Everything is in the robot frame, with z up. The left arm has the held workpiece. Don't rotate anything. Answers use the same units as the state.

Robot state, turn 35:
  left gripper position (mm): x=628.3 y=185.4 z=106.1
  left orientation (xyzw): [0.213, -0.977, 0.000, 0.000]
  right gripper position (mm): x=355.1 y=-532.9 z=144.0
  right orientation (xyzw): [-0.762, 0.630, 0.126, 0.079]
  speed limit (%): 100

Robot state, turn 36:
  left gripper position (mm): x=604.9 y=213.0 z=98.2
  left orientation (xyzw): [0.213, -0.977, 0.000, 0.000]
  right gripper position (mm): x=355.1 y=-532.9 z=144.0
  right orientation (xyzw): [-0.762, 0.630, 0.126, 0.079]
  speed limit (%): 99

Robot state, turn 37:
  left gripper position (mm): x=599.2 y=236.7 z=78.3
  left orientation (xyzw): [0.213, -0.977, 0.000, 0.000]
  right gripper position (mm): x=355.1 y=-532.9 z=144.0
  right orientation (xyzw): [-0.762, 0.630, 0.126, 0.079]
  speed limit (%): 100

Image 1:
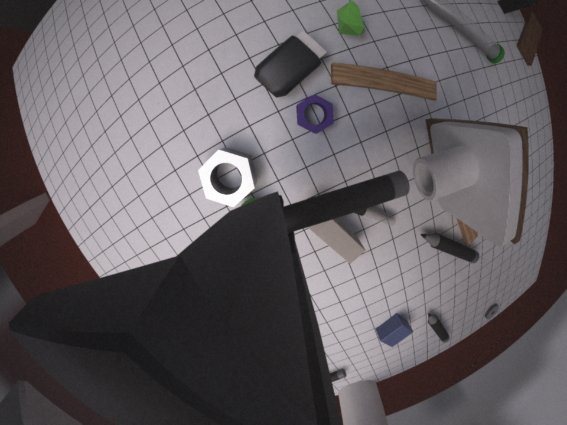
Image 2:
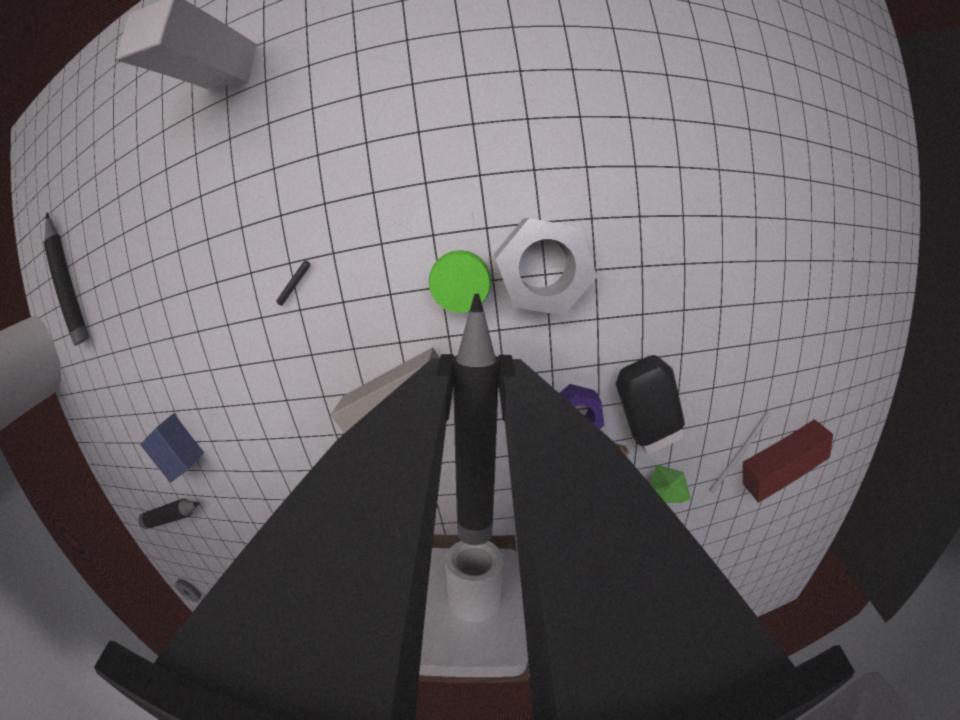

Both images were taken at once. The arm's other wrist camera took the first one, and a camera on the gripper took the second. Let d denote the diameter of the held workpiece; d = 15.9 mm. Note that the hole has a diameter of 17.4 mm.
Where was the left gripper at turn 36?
x=604.9 y=213.0 z=98.2

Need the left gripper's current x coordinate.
599.2

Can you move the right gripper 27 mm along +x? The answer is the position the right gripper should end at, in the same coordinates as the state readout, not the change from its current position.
x=382.1 y=-532.9 z=144.0

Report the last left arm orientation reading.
[0.213, -0.977, 0.000, 0.000]
